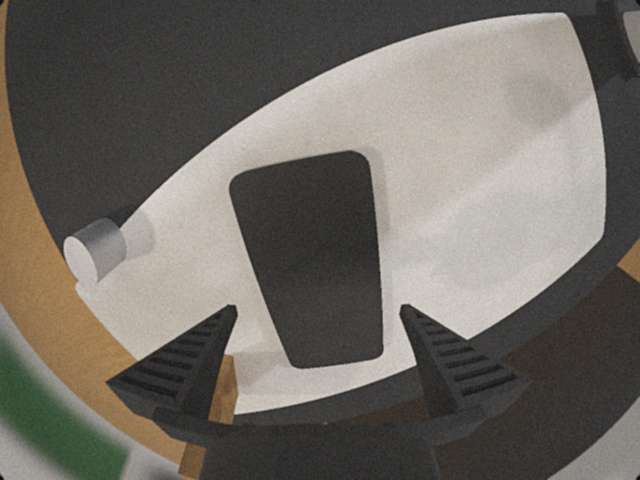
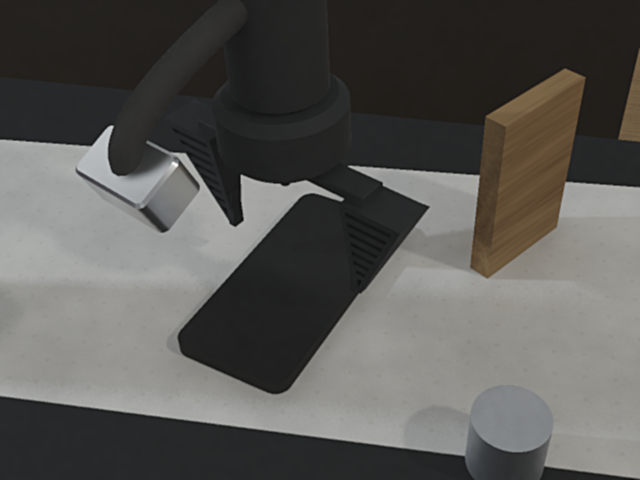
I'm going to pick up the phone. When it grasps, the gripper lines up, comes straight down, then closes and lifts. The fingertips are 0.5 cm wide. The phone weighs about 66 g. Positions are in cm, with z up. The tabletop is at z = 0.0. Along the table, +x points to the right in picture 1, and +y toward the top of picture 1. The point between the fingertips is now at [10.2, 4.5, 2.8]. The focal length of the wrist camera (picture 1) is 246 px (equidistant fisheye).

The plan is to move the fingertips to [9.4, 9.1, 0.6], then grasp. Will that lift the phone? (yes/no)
yes

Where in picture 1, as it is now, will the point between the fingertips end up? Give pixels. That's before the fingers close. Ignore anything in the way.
[303, 208]

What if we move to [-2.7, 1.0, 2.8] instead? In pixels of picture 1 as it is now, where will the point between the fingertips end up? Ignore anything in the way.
[137, 336]
